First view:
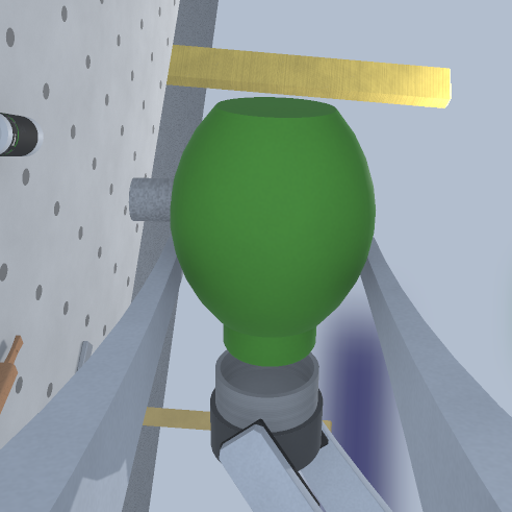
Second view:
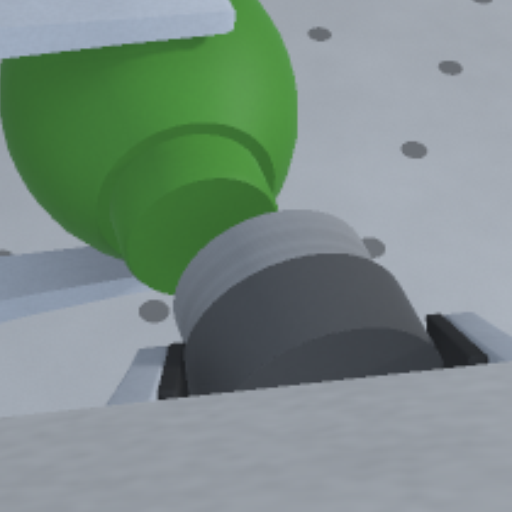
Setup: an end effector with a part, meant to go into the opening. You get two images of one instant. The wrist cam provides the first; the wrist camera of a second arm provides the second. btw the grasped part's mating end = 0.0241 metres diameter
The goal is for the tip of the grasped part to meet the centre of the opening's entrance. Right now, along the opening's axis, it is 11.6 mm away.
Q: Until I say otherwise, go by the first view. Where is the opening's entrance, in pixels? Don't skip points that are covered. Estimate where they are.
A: (267, 365)

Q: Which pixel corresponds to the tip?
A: (269, 341)

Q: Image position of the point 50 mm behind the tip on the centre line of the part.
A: (275, 154)

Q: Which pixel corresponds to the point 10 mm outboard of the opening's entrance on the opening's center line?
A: (268, 333)

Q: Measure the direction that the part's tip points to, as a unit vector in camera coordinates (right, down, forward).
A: [-0.04, 0.95, 0.31]

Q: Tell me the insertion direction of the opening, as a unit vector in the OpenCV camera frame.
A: [-0.03, 0.95, 0.31]

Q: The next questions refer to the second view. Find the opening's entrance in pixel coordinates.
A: (271, 288)

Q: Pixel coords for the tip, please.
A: (203, 239)

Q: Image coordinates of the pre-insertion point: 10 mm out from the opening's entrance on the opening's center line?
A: (250, 242)

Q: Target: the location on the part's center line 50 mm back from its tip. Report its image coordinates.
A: (129, 54)

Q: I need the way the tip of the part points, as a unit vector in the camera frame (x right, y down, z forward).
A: [0.27, 0.69, -0.68]

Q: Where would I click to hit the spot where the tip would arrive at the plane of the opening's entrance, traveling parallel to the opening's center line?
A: (225, 293)

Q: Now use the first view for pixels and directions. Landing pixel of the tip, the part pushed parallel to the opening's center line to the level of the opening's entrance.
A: (268, 380)

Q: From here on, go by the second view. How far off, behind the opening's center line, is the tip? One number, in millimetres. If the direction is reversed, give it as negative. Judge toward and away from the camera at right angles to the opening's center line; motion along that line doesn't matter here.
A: -2.8

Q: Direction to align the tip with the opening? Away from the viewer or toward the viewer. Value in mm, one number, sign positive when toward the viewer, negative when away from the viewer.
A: -2.8

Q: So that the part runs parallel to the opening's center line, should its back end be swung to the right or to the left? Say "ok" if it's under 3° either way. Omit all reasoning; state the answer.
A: ok

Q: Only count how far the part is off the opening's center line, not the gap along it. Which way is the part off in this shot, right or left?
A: It's off to the left.

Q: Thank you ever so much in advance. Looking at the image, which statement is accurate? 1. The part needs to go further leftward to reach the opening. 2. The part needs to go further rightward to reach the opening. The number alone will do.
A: 2
